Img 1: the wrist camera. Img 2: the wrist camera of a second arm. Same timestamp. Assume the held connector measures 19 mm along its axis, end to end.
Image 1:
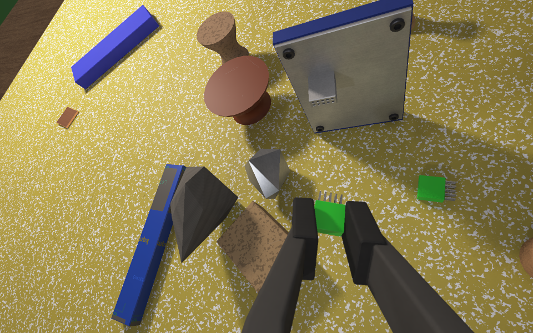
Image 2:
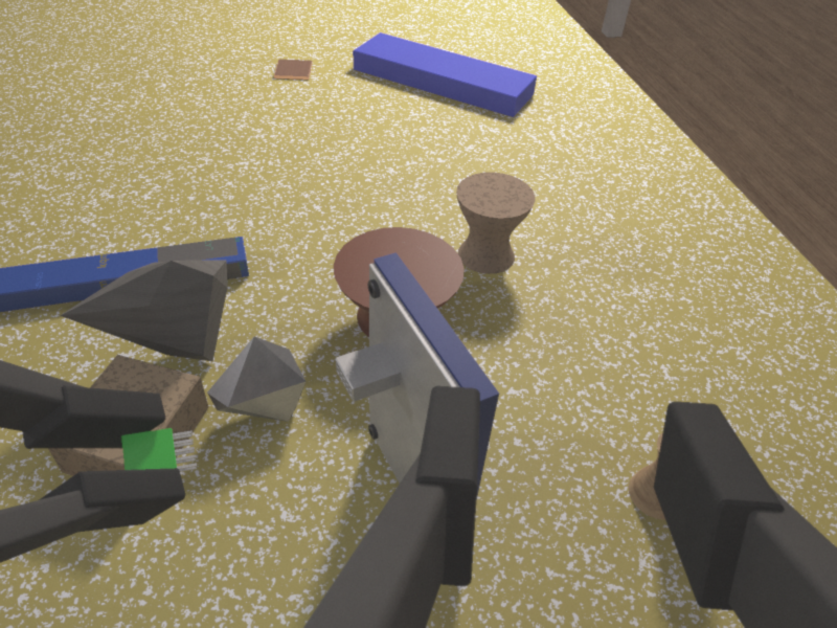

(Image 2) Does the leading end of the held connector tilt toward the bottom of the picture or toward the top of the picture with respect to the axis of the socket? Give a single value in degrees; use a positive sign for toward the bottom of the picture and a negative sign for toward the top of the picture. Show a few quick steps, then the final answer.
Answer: Leading end at (194, 449)
10 mm back along its center line: (158, 455)
If it were straight, that would be at (159, 461)
The difference has a component of 6.2 px toward the top of the picture
At about 3.41 px/mm, that's 6.2 / 3.41 = 1.8 mm
Its rear end leans asin(1.8 / 10) = 10° that way, so its leading end points toward the bottom of the picture
Answer: 10
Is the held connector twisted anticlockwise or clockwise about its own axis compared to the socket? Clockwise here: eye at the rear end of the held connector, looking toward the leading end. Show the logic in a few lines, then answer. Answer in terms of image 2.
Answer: Across its leading end, its midline runs from (191, 432) to (196, 467)
Matched to the socket, that would run from (191, 435) to (196, 464)
So it's rolled about 19° clockwise
Answer: clockwise
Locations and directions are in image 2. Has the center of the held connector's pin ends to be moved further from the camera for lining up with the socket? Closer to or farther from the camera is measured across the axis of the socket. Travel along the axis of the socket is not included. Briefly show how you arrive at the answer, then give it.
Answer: Image 2: leading end at (194, 449), socket at (343, 379)
Image 1: leading end at (330, 194), socket at (323, 102)
Let g be the gap along the axis, d the offset away from image 2's camera, and s the offset downward in image 2
s ≈ 5.0 mm
In image 2 it looks 48.8 mm out along the axis: 0.97 g + 0.22 d = 48.8
In image 1 it looks 1.4 mm across the axis (right is positive): -0.47 d + 0.89 s = 1.4
Solving: g = 48.8 mm, d = 6.5 mm
Answer: no
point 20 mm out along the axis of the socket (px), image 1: (324, 134)
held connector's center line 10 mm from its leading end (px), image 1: (328, 213)
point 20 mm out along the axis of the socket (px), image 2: (283, 400)
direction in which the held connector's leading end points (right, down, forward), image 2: [0.91, -0.10, 0.40]
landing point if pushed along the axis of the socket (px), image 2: (344, 396)
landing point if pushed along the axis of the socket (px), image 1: (326, 110)
